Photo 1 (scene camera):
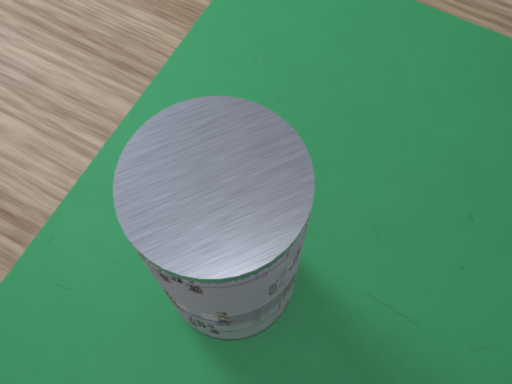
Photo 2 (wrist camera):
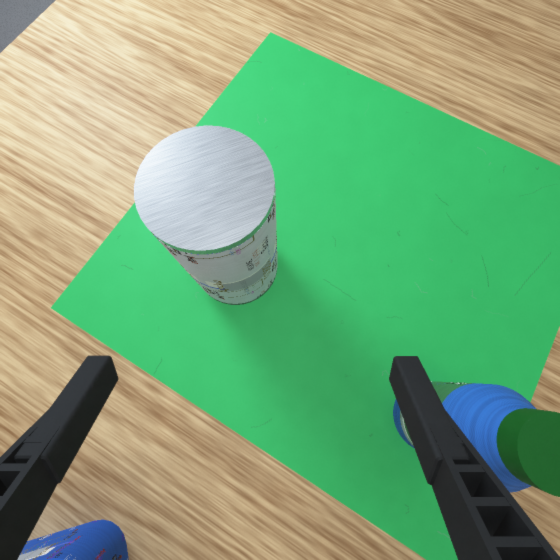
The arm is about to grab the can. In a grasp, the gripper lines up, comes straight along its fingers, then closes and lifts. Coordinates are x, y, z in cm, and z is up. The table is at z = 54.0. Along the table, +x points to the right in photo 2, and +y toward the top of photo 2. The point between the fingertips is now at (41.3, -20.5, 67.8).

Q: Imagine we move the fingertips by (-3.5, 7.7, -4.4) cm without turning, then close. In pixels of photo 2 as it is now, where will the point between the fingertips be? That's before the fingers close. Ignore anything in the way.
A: (197, 223)

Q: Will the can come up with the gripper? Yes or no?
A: Yes

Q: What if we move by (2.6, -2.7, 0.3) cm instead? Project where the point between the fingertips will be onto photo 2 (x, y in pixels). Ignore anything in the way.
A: (329, 452)

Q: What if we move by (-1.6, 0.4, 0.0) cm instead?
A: (209, 356)
